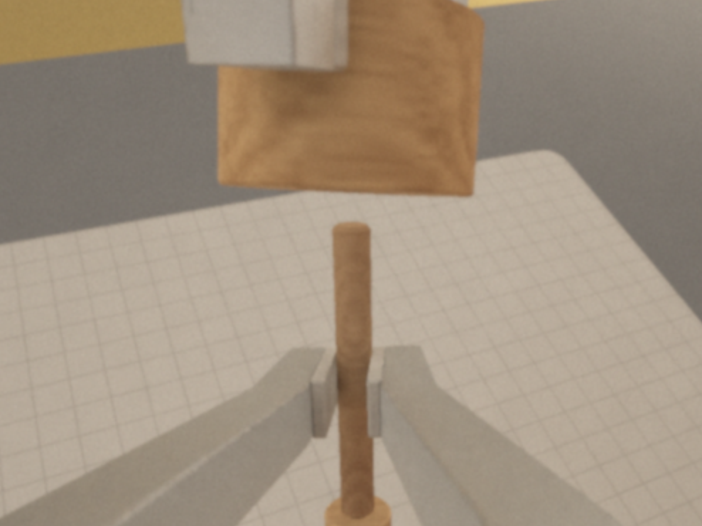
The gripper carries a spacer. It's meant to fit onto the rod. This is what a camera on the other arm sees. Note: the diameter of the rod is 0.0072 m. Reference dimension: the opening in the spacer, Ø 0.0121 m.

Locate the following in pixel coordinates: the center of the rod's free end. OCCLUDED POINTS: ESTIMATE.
(351, 224)
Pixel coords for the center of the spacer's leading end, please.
(348, 191)
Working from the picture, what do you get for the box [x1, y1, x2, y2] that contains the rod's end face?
[335, 221, 366, 227]
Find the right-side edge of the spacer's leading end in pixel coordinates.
(471, 197)
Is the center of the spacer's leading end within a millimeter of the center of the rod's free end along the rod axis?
no
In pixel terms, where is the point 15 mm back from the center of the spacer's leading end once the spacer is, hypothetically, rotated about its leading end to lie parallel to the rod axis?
(345, 54)
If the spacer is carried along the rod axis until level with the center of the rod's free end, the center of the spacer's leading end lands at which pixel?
(350, 290)
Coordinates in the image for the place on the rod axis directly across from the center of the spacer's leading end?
(349, 156)
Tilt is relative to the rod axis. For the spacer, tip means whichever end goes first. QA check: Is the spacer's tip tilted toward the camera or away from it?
The tip is tilted 9° toward the camera.
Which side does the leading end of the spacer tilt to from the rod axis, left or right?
left
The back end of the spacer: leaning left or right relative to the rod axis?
right
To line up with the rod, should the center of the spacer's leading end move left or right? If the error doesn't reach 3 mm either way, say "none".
none
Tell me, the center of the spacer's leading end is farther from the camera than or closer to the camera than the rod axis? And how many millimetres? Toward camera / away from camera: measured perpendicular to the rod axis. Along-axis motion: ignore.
closer, 42 mm
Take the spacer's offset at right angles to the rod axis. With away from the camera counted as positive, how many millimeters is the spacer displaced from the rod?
-42 mm
